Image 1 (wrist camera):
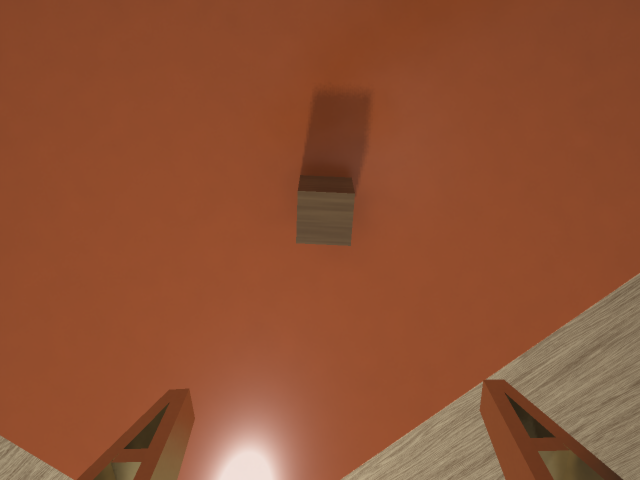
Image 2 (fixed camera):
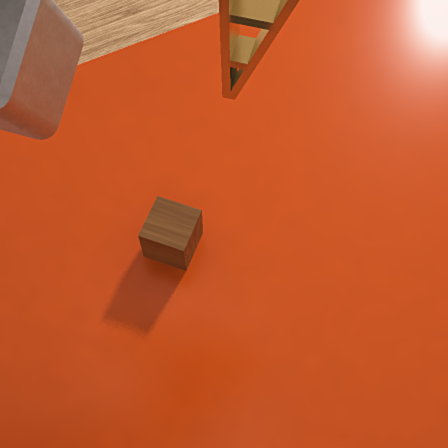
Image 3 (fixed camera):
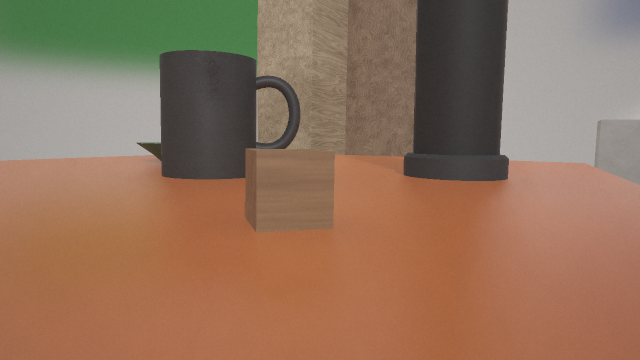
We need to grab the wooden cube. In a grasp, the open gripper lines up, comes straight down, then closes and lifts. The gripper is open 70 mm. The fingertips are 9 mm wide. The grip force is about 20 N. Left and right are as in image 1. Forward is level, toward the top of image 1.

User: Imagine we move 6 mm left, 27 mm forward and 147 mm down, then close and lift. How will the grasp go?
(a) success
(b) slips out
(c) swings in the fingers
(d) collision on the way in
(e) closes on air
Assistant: e
